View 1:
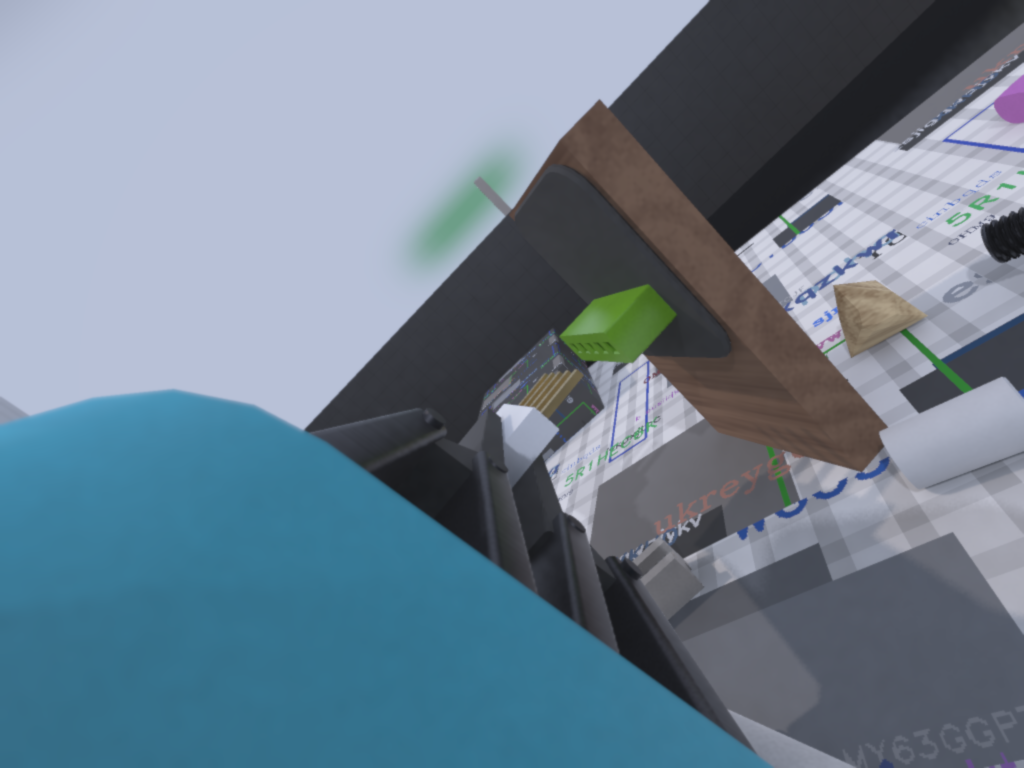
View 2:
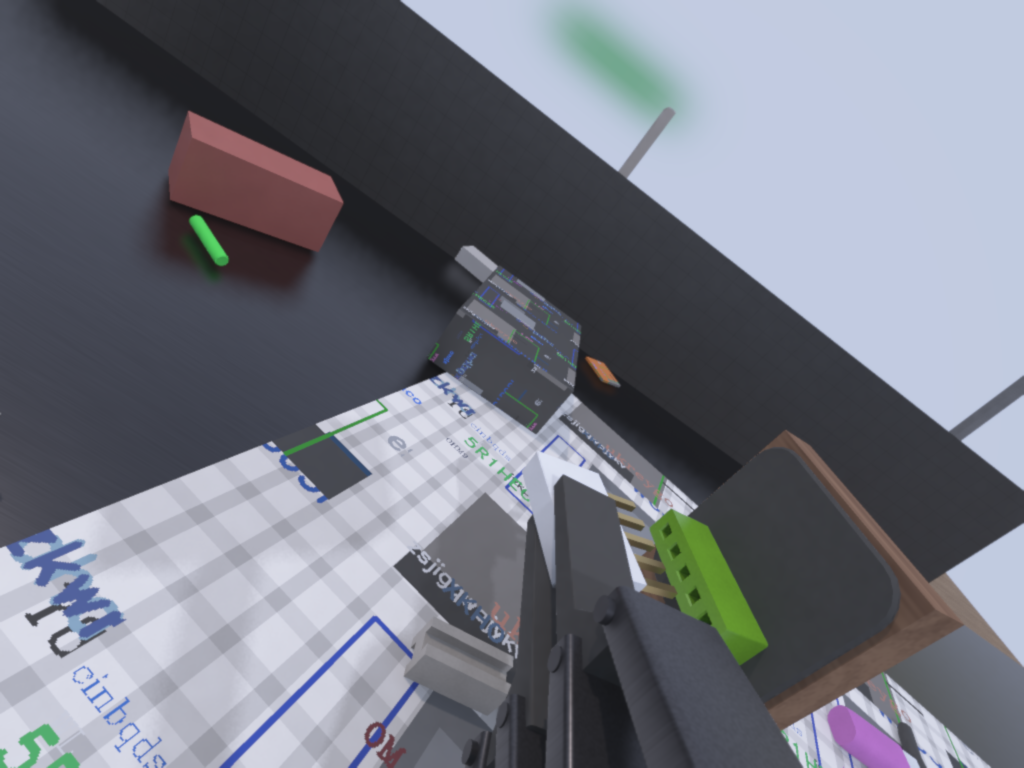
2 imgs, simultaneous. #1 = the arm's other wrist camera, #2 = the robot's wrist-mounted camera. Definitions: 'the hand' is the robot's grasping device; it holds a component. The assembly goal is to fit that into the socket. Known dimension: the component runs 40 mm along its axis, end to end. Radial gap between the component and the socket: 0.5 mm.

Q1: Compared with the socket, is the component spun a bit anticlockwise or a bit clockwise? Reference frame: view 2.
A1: anticlockwise
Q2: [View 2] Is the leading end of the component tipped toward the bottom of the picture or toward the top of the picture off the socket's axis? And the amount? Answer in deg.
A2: 5° up
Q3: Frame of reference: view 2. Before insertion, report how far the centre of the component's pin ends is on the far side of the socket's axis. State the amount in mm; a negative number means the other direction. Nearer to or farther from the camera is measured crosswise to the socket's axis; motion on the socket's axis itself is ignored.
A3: 4
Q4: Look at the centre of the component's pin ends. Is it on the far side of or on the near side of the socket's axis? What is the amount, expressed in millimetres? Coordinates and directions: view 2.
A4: 4 mm to the far side
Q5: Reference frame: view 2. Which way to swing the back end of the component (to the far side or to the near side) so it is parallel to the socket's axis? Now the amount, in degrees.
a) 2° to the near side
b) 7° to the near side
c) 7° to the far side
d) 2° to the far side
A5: d
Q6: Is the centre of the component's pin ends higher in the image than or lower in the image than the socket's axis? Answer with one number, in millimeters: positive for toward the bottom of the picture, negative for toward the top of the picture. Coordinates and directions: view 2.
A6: -3
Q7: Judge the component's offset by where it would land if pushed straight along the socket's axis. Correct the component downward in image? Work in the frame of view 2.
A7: Yes
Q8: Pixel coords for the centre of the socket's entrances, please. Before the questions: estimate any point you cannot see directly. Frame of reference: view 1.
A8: [591, 348]
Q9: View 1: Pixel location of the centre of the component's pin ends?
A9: [562, 374]
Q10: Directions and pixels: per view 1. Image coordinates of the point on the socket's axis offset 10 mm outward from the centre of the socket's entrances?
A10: [568, 372]
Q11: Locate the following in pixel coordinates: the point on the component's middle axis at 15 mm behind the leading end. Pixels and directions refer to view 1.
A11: [530, 412]
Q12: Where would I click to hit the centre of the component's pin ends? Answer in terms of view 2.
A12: [651, 546]
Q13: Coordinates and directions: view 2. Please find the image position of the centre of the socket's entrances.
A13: [683, 572]
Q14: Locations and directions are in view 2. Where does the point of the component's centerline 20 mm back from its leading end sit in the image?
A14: [600, 530]
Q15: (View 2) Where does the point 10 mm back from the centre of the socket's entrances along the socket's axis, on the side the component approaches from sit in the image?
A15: [659, 562]
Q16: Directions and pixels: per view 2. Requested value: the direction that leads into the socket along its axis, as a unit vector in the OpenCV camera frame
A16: [0.82, 0.44, 0.37]
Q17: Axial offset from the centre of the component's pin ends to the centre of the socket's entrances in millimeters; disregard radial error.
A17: 11 mm
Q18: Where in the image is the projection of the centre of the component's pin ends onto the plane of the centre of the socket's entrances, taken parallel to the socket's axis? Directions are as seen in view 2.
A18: [676, 557]
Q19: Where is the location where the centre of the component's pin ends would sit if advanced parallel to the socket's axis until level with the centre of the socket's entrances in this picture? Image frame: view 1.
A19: [586, 348]
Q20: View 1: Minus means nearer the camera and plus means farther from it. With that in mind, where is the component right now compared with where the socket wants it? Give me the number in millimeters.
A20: +5 mm
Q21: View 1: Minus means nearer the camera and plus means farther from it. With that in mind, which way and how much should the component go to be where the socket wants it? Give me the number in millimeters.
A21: -5 mm
